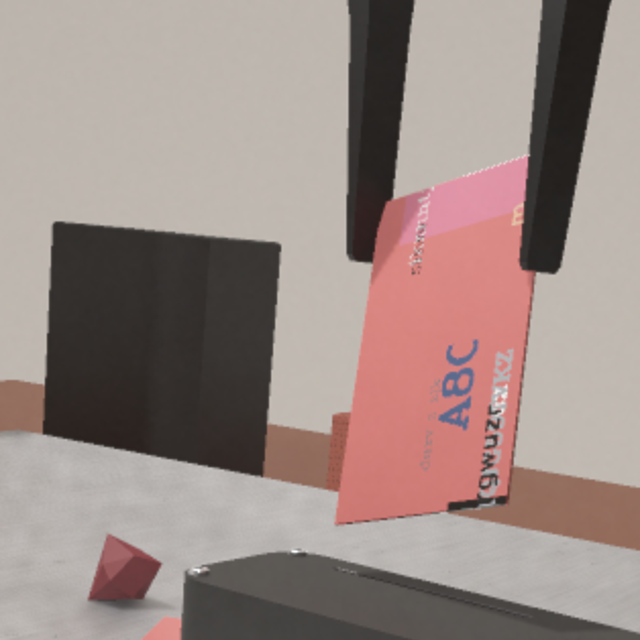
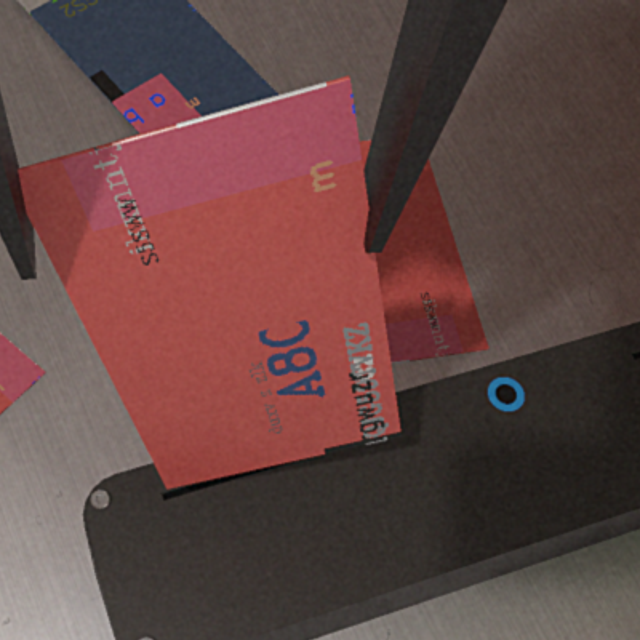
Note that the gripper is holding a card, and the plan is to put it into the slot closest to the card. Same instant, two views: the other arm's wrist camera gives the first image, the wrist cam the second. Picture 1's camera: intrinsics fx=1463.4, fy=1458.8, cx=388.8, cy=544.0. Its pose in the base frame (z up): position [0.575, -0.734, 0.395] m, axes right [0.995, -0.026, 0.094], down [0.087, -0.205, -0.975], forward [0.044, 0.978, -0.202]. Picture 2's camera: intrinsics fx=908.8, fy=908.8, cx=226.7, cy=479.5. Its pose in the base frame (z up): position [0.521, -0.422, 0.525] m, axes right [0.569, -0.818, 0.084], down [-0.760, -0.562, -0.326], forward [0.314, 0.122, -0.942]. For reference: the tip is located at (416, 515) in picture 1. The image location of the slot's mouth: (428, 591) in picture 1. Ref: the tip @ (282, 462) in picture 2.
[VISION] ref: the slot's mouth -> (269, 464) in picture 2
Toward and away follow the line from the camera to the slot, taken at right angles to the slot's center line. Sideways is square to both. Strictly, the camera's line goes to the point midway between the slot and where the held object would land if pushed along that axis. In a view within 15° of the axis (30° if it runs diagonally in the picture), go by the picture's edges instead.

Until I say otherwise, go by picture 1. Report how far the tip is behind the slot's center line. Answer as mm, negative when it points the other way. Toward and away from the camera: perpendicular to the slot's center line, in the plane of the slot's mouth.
-4.2
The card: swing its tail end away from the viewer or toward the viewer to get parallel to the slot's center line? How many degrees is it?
Toward, 25°
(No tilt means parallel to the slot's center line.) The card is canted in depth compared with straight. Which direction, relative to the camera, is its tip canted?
Toward the camera
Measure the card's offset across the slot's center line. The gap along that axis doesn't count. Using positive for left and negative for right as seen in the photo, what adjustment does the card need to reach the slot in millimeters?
-4.5 mm
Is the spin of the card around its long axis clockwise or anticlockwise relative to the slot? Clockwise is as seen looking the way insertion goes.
Clockwise
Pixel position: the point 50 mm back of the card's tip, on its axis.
(443, 314)
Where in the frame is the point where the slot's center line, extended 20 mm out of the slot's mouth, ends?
(436, 508)
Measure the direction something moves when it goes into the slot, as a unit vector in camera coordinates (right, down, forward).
[-0.09, 0.97, 0.20]
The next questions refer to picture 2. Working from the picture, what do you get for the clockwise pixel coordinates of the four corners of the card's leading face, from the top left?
(172, 485), (394, 435), (395, 438), (173, 488)
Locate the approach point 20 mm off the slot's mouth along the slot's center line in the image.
(280, 434)
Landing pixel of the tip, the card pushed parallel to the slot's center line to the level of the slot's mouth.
(271, 488)
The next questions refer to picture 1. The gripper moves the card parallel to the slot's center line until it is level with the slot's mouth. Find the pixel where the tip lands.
(408, 593)
